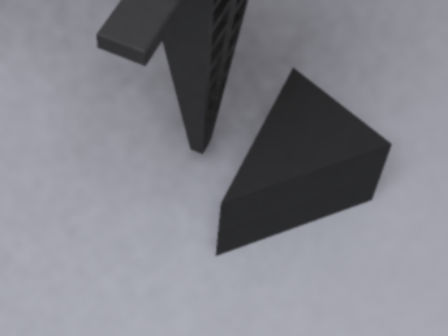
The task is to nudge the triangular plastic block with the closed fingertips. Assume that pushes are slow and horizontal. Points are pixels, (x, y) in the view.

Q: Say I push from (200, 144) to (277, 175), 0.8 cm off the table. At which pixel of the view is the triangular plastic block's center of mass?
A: (296, 165)

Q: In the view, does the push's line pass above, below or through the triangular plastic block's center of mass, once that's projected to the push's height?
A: Through it

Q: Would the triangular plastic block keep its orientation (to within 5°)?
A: Yes
